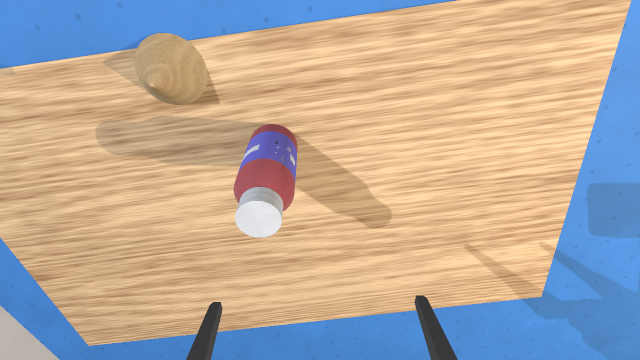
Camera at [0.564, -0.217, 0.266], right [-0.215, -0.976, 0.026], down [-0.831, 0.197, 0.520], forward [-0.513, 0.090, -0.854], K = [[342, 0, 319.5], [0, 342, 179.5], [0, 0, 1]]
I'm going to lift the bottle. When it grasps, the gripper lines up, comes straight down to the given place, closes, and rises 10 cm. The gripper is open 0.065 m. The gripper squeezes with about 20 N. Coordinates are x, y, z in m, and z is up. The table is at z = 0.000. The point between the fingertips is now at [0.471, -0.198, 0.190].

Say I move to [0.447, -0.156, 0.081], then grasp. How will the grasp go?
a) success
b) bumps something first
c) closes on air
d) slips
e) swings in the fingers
a
